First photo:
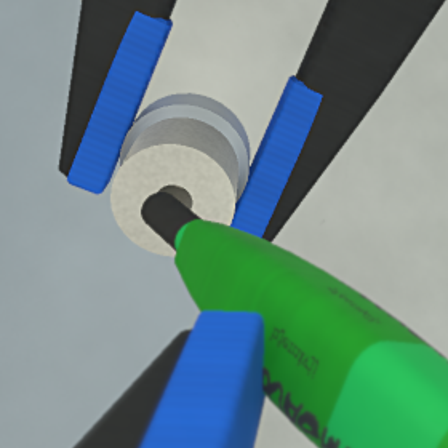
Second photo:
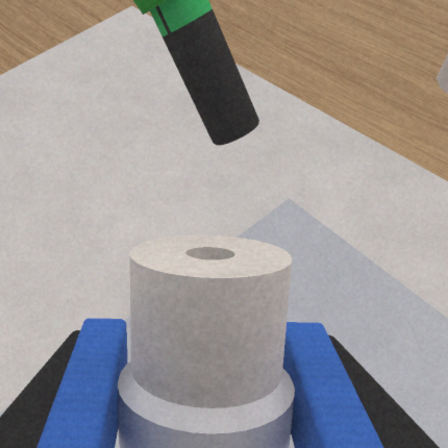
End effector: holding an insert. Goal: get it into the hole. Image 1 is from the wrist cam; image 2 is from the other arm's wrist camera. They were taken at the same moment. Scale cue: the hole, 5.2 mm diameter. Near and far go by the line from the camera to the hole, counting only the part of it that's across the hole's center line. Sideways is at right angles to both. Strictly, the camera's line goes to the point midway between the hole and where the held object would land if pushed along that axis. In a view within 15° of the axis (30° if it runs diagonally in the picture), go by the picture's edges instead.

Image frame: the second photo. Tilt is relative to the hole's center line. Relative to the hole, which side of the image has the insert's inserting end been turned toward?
Right

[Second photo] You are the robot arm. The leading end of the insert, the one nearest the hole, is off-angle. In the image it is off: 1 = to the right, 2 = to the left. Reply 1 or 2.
1

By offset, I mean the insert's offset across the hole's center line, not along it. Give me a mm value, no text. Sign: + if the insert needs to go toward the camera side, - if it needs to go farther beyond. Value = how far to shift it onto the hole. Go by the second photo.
-4

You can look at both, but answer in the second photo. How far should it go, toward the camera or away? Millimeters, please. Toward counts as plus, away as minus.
-4 mm

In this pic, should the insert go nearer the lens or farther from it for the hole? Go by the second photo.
Farther

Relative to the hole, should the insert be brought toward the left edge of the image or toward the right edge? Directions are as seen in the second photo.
It should be brought toward the left edge.

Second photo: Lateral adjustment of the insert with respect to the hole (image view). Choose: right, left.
Left

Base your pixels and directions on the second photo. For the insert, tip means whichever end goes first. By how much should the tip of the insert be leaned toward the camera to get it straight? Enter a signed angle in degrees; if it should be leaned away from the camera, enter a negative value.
15°
